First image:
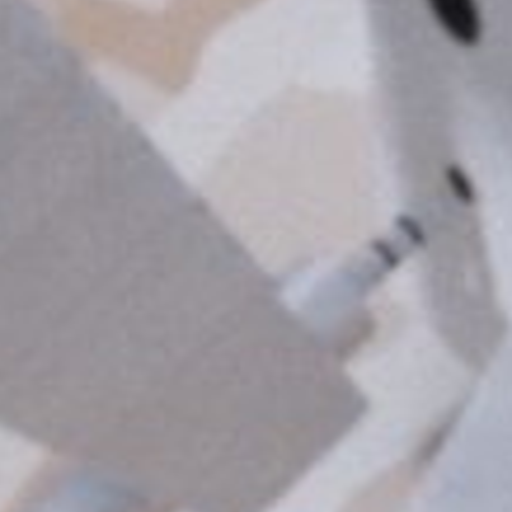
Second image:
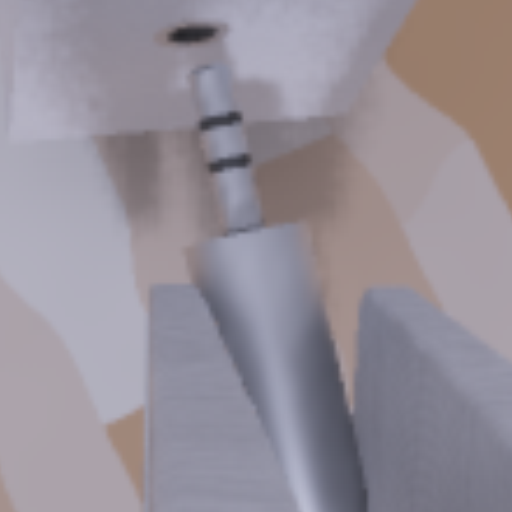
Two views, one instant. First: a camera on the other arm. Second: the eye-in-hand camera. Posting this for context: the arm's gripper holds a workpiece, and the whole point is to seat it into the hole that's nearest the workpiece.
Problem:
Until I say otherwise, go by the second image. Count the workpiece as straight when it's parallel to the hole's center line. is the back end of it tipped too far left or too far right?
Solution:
right
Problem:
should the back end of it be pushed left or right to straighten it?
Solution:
left
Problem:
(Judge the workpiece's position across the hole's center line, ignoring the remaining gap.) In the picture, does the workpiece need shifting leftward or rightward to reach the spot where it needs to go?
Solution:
It needs shifting leftward.
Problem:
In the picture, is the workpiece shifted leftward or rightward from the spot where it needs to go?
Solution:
It's shifted rightward.
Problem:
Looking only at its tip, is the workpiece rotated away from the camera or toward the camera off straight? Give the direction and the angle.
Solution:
Toward the camera, 11°
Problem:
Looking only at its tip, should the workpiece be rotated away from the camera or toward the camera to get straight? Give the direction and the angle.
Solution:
Away from the camera, 11°
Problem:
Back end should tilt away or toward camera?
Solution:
toward
